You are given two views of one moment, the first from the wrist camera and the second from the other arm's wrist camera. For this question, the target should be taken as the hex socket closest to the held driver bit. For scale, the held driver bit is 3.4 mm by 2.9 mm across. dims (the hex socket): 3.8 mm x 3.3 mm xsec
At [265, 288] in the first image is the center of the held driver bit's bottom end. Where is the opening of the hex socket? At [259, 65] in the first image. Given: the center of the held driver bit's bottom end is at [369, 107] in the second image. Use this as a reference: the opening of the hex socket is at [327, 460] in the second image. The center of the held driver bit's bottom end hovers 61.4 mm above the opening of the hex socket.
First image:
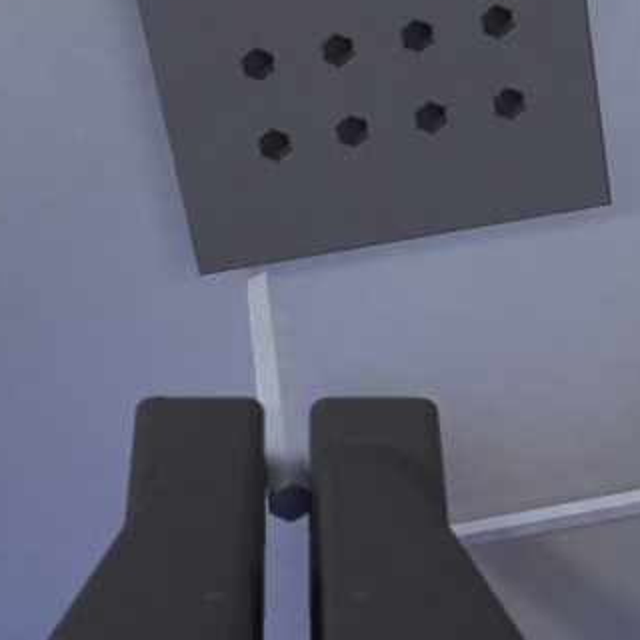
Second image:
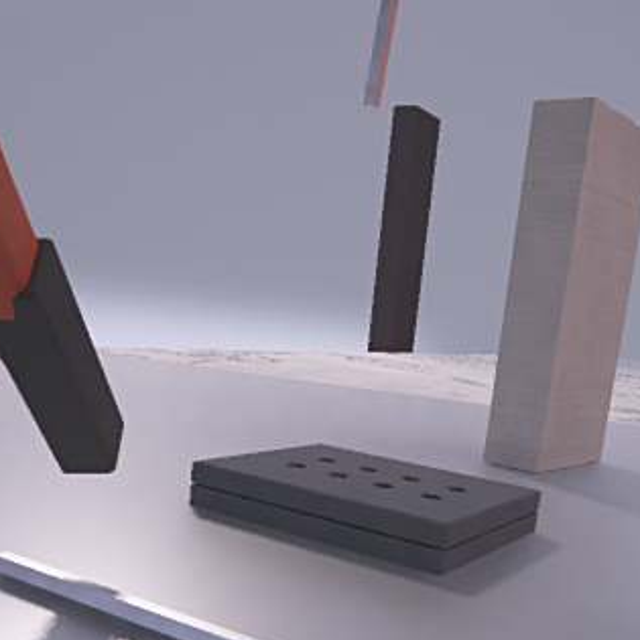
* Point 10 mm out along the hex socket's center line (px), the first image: [258, 95]
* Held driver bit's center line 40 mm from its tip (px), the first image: [287, 482]
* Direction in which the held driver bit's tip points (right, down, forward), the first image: [-0.07, -0.45, 0.89]
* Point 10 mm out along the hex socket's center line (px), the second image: [332, 406]
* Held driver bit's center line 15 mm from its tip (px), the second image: [386, 12]
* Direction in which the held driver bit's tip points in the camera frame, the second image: [-0.19, 0.96, 0.20]
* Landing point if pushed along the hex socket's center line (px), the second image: [333, 461]
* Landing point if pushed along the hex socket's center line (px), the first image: [270, 63]
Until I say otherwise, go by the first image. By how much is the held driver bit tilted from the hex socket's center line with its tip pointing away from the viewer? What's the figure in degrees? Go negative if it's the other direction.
4
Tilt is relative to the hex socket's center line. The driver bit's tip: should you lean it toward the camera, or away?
toward
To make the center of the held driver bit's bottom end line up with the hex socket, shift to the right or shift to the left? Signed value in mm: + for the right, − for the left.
-1.2
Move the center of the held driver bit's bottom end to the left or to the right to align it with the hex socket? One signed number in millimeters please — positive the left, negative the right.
1.2
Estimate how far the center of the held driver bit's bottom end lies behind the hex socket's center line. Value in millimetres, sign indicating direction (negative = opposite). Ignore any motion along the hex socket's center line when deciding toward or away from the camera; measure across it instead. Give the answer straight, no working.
-0.3
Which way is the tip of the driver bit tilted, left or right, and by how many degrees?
Left, 3 degrees
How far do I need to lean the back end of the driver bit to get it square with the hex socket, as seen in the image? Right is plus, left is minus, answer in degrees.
-3°
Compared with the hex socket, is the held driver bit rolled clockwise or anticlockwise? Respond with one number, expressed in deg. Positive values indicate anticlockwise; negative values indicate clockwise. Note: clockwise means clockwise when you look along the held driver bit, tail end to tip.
-11
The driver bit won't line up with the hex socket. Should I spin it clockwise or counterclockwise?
Spin it 11° counterclockwise.
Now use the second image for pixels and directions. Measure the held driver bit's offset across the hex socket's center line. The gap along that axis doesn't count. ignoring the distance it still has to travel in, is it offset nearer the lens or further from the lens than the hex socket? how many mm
nearer the lens, 0.6 mm
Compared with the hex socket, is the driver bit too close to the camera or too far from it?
Too close
